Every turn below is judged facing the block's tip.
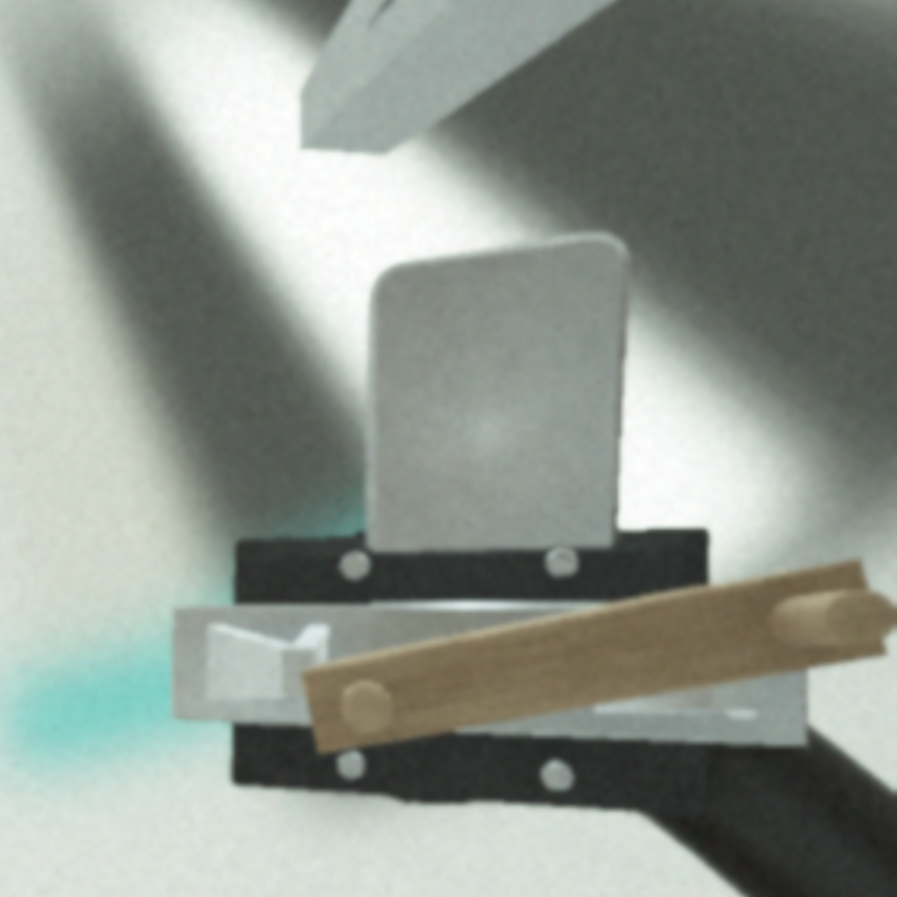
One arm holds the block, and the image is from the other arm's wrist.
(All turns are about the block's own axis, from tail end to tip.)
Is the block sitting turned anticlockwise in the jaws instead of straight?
Yes
